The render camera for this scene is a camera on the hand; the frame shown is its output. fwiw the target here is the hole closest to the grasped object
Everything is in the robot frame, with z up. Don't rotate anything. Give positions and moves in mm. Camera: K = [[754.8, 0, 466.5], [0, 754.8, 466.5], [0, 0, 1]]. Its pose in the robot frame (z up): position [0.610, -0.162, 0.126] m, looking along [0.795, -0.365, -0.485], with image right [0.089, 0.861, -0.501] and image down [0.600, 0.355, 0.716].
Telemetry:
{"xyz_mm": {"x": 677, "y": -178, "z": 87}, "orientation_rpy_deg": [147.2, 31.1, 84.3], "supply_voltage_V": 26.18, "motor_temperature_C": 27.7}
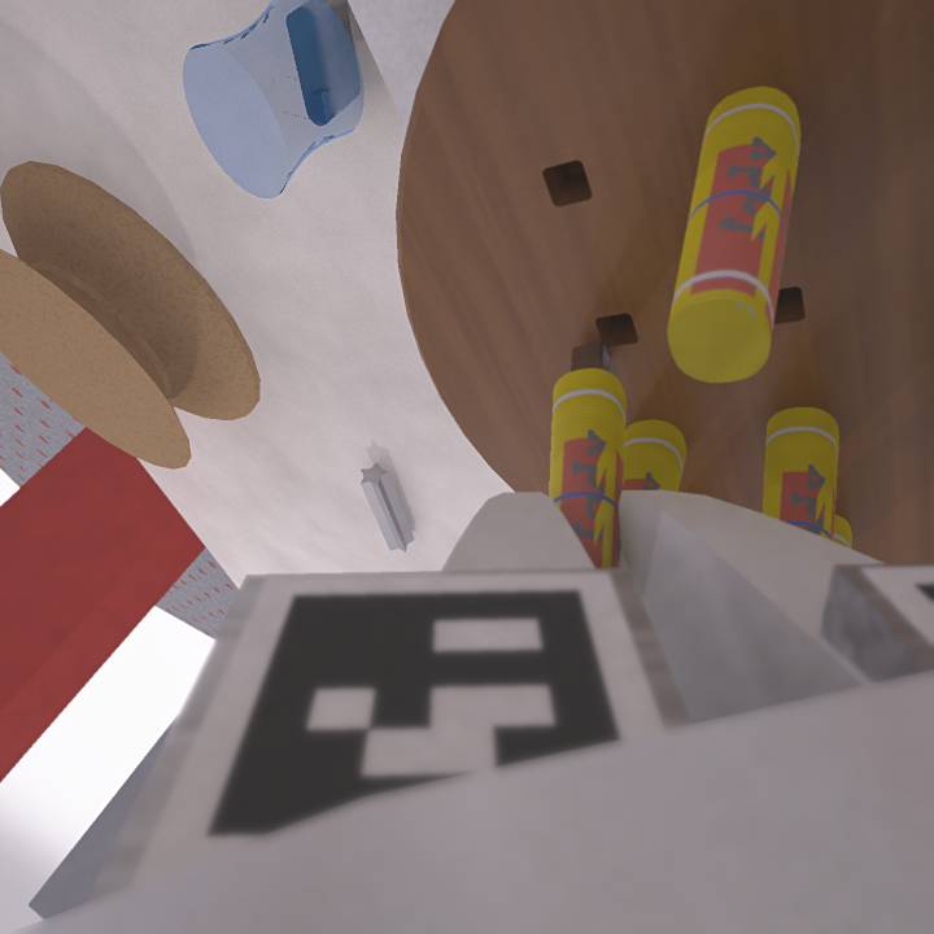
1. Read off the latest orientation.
[147.2, 31.1, 84.3]
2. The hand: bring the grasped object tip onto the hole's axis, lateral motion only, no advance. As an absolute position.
{"x": 673, "y": -175, "z": 86}
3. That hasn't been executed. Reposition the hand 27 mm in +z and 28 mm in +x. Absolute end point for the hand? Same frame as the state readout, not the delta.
{"x": 705, "y": -178, "z": 114}
